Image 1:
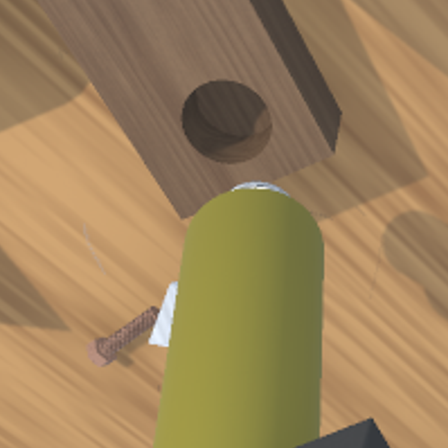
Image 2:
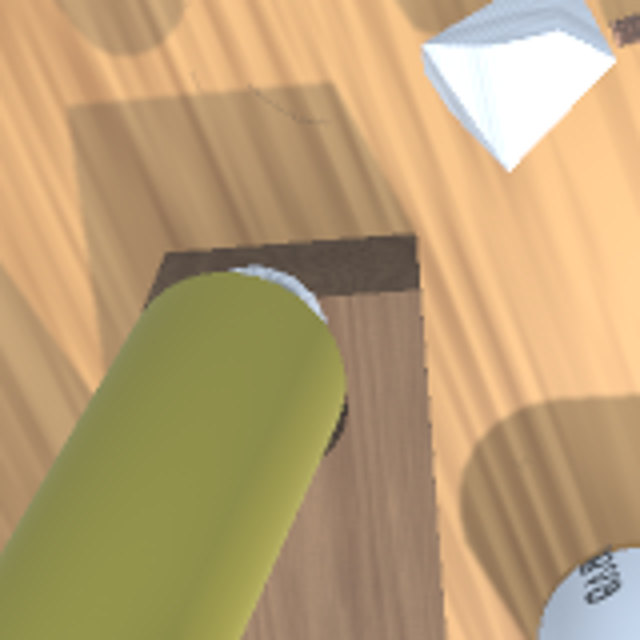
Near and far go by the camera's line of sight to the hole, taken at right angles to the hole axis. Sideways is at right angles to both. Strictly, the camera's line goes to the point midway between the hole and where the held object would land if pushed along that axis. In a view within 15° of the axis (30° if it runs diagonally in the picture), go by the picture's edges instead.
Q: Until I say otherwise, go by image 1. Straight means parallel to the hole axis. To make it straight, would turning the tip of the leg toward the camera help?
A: Yes
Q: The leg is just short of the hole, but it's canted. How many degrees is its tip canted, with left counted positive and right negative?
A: +4°
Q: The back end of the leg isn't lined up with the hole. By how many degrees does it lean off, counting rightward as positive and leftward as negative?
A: +4°
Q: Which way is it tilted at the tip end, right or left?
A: left
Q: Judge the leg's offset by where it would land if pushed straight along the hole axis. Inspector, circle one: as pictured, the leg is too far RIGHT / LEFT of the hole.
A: Right
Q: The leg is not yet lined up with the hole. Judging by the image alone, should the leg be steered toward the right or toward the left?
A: Toward the left
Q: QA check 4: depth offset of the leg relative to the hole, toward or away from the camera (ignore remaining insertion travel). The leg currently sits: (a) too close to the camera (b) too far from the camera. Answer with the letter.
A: b
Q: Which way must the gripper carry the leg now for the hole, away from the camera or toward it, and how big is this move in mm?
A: Toward the camera, 10.6 mm.
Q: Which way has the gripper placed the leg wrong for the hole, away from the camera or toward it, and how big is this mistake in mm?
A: Away from the camera, 10.6 mm.
